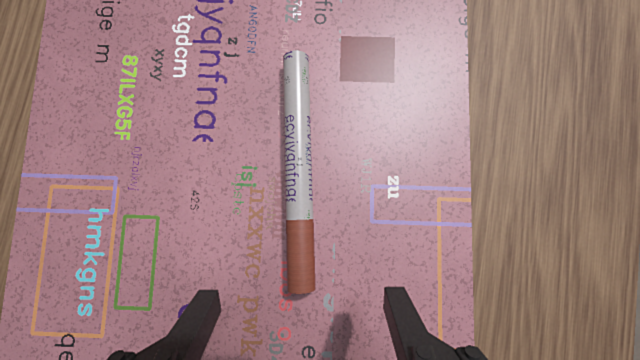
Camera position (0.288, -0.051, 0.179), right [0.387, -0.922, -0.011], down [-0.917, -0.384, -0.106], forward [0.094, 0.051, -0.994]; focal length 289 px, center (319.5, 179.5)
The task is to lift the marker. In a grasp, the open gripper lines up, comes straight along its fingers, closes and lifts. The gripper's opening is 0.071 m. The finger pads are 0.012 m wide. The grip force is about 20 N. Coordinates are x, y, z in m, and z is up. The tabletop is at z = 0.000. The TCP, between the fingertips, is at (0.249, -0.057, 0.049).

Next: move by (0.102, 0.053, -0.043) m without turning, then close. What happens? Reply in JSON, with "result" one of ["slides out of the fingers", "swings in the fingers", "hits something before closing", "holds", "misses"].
{"result": "holds"}

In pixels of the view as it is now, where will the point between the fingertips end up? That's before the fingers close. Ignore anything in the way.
(293, 87)

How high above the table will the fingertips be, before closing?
0.006 m

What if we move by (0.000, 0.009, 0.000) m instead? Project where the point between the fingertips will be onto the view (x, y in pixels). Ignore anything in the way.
(282, 291)

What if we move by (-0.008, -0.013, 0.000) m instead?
(322, 328)
